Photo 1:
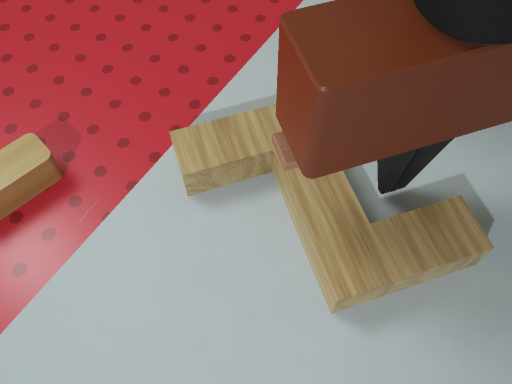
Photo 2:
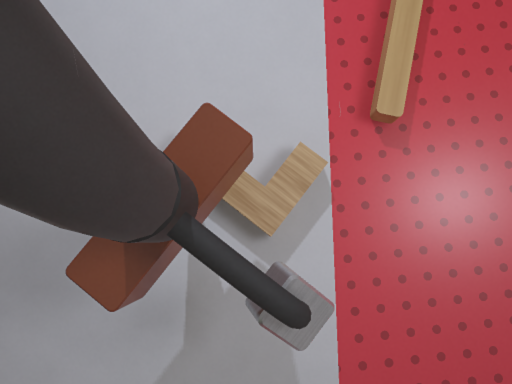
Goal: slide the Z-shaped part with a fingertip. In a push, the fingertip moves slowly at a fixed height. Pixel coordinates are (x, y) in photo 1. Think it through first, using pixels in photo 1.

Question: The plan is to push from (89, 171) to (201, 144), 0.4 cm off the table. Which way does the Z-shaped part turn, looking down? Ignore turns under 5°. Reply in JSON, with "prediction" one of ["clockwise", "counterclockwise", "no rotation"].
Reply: Center of mass: (317, 195)
Looking along the push, its line passes 5.3 cm left of the center of mass.
Pushing on the left turns it clockwise.
Answer: {"prediction": "clockwise"}
